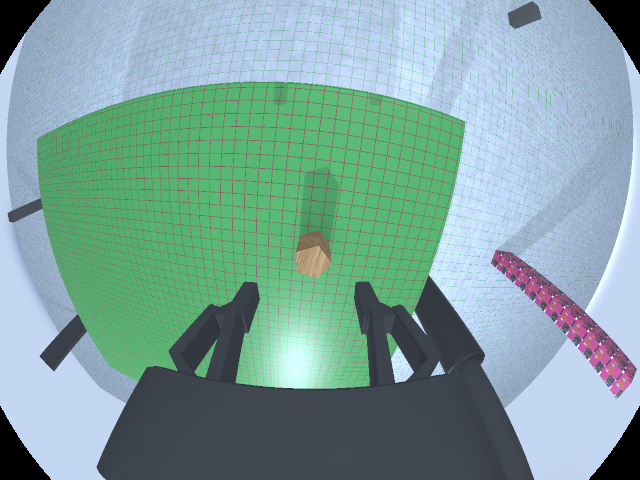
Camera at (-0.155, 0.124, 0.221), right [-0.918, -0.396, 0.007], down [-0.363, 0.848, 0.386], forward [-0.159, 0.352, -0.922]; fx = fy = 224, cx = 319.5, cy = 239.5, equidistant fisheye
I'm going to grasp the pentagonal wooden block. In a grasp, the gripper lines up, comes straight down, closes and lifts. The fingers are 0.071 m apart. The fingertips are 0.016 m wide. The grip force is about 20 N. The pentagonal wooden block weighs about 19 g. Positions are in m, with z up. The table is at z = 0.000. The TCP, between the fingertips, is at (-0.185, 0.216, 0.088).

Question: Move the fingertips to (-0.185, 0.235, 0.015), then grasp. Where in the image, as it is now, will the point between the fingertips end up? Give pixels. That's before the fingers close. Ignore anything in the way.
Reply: (302, 264)

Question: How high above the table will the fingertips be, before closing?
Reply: 0.015 m

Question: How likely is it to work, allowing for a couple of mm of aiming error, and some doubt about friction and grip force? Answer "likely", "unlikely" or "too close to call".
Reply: unlikely
